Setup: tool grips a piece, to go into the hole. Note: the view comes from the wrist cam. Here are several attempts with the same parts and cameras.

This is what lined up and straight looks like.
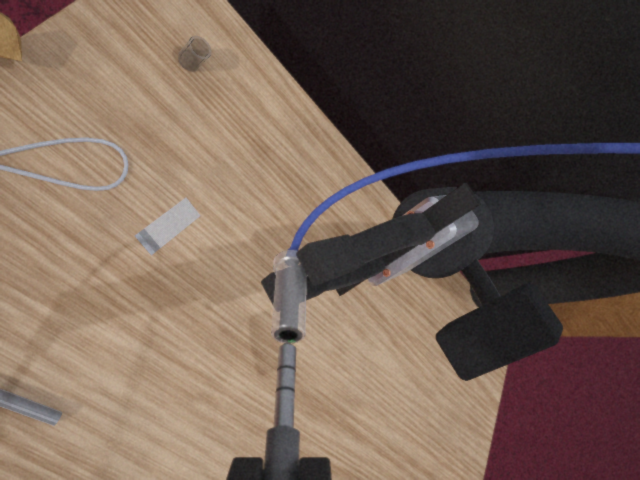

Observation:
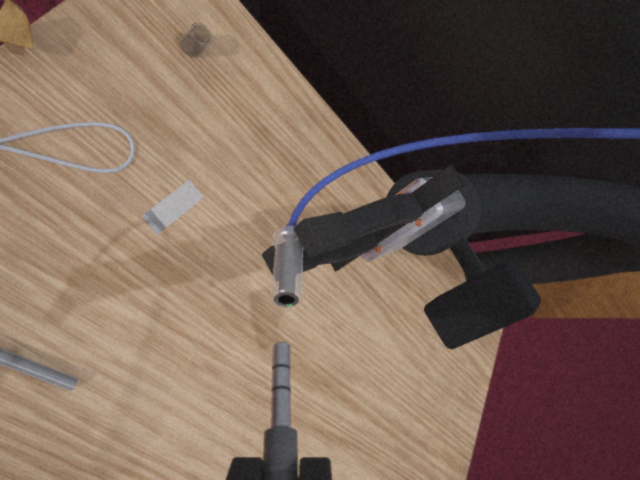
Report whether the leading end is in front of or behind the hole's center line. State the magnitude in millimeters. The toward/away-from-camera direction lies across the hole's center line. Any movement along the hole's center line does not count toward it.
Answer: in front, 10 mm
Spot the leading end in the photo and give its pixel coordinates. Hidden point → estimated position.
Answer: [281, 344]

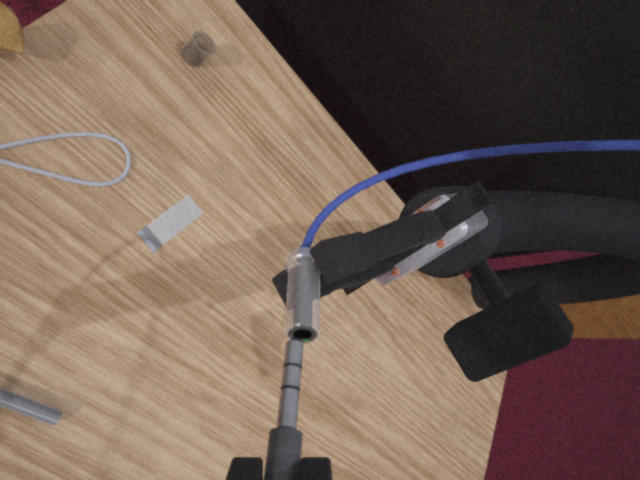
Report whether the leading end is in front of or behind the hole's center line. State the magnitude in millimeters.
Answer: 0 mm
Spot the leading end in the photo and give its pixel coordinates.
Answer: [294, 341]

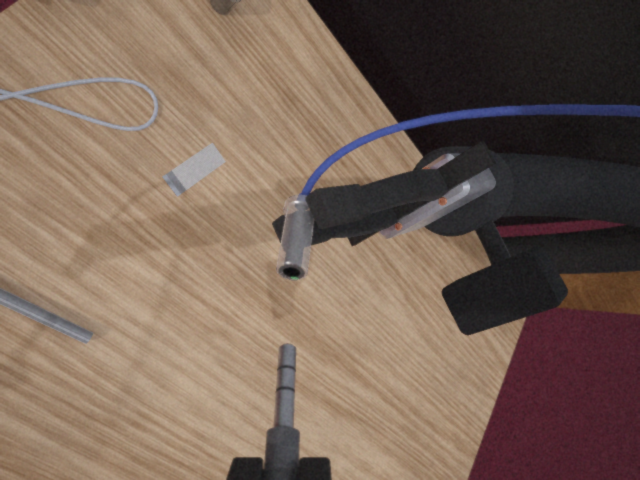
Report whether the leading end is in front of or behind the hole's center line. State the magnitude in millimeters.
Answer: behind, 3 mm
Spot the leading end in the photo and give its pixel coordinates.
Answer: [287, 346]

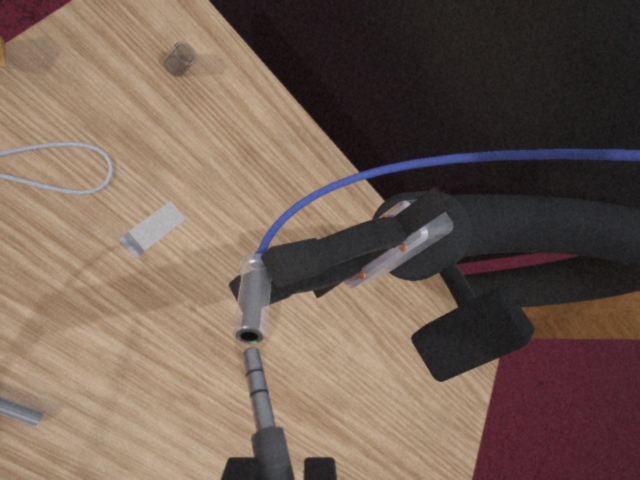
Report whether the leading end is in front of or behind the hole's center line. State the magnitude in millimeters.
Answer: in front, 4 mm
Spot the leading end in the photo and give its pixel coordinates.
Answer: [250, 351]

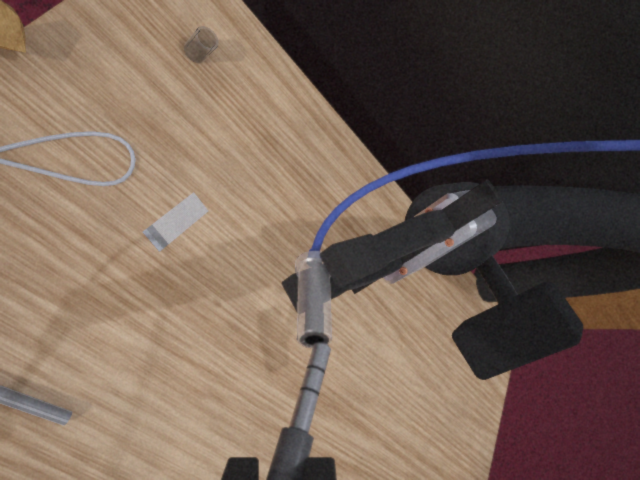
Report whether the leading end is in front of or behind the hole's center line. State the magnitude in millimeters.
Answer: in front, 1 mm
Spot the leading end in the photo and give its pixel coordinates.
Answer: [322, 345]

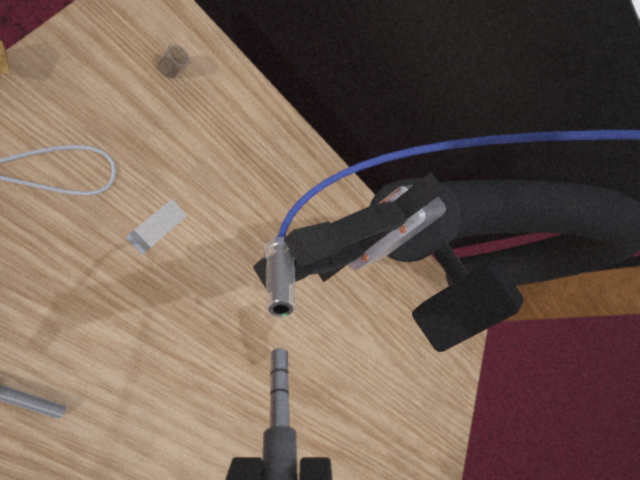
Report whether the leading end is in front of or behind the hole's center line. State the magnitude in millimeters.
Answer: in front, 10 mm
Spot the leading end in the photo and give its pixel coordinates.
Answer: [279, 351]

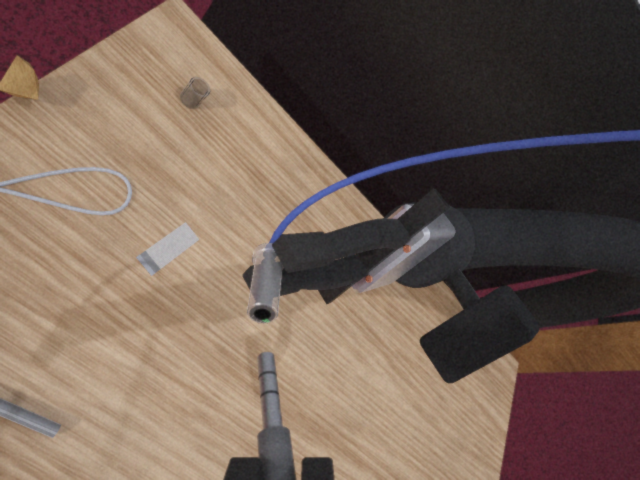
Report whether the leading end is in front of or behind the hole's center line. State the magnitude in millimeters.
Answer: in front, 1 mm
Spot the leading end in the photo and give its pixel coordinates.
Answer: [265, 355]
